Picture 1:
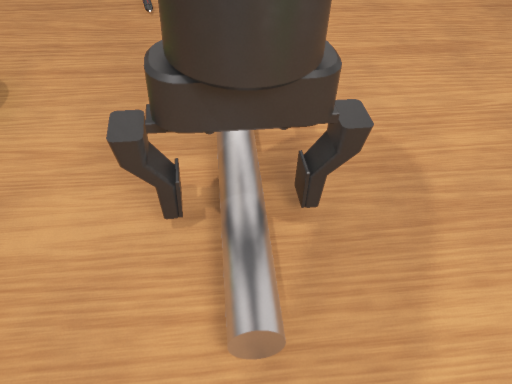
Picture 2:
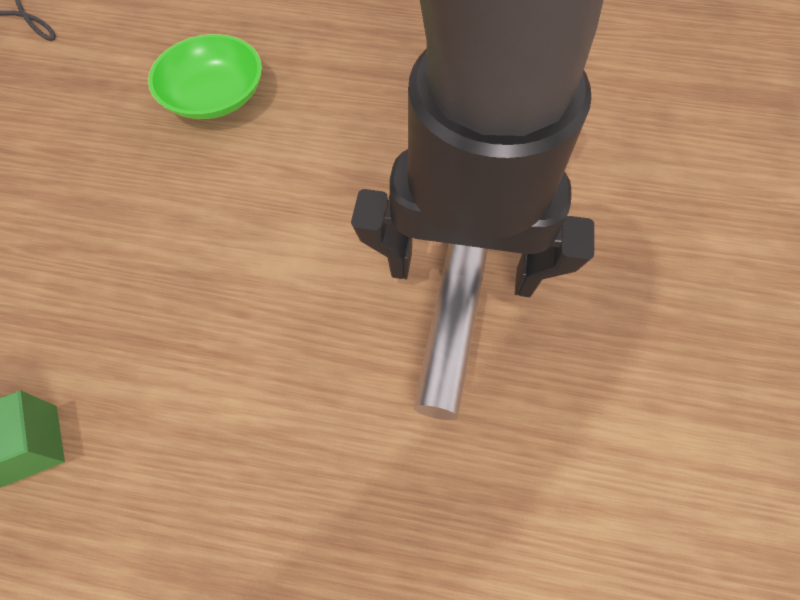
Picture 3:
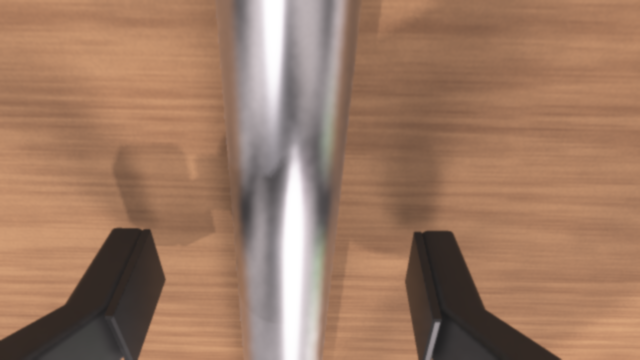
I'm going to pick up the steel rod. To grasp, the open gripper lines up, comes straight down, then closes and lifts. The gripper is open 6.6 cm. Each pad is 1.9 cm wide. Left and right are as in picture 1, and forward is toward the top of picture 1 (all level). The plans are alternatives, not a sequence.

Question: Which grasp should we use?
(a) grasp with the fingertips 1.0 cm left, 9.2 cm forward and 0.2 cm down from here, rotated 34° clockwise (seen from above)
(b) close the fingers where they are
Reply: (b)

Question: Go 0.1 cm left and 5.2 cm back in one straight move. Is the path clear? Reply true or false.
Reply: true

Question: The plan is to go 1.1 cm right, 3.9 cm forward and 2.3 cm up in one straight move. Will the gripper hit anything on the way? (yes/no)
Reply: no

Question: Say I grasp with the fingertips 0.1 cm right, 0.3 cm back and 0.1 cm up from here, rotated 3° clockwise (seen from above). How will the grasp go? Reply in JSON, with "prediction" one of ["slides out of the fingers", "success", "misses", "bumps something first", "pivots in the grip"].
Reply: {"prediction": "success"}

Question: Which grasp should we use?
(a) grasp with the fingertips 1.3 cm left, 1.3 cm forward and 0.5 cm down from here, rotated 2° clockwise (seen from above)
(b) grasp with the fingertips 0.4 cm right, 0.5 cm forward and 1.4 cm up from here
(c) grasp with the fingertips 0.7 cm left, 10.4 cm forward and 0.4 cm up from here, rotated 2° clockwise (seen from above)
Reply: (a)
